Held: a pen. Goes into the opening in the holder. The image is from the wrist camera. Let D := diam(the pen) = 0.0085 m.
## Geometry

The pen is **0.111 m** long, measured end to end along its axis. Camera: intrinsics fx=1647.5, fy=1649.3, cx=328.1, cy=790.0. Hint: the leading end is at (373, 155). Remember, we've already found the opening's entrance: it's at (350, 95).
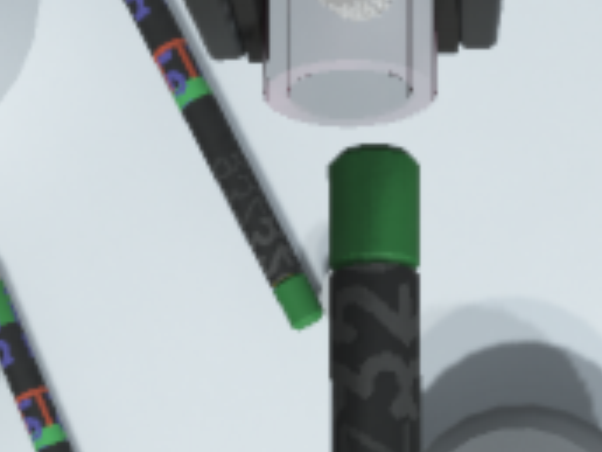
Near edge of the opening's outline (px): (349, 70)
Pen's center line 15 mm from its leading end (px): (374, 318)
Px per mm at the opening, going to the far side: 4.2
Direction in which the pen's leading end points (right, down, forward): [-0.01, -1.00, -0.04]
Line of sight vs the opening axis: 69°
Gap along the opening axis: 5.5 mm
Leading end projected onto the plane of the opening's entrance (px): (373, 95)
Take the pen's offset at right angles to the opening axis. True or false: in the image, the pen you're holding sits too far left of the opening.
False
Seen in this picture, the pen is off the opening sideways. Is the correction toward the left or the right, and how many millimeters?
Toward the left, 2.1 mm
